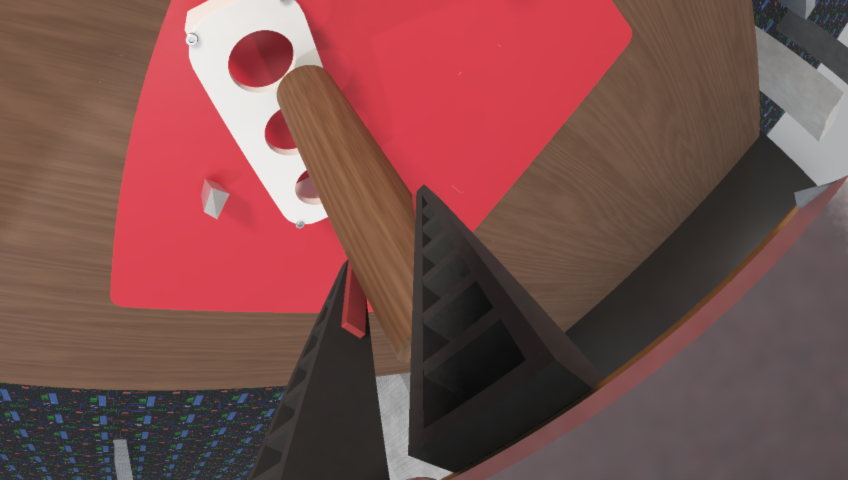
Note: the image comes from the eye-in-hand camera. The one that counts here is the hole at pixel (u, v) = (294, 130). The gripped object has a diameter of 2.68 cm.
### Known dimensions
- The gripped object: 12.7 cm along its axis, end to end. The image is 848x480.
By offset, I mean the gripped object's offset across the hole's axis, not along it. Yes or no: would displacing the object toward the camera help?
No
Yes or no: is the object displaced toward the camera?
Yes
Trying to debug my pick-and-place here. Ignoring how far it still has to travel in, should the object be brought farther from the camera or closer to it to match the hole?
Farther
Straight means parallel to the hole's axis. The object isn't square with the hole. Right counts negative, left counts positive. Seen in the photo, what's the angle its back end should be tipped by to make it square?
2°
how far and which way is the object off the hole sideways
12.1 mm right
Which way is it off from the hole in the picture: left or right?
Right
